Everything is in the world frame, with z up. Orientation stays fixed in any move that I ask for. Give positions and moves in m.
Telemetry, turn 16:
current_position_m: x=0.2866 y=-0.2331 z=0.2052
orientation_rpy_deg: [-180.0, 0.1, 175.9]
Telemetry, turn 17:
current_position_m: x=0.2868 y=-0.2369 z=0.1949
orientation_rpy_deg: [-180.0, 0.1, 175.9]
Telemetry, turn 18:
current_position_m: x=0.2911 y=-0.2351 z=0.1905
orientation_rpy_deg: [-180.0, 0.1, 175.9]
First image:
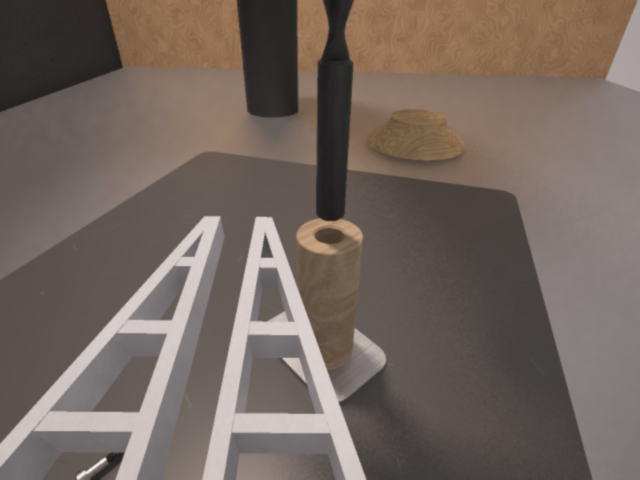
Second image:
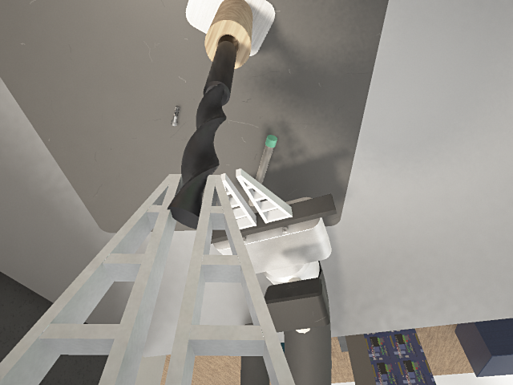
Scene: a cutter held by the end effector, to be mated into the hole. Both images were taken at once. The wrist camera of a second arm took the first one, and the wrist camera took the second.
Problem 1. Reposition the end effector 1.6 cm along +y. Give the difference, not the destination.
x=0.0000 y=0.0160 z=0.0000
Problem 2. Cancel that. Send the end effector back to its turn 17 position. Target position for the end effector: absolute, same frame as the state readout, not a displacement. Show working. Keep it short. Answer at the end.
Now at x=0.2911 y=-0.2351 z=0.1905
Move by x=-0.0043 y=-0.0018 z=0.0044
x: 0.2911 - 0.0043 = 0.2868
y: -0.2351 - 0.0018 = -0.2369
z: 0.1905 + 0.0044 = 0.1949
So: x=0.2868 y=-0.2369 z=0.1949
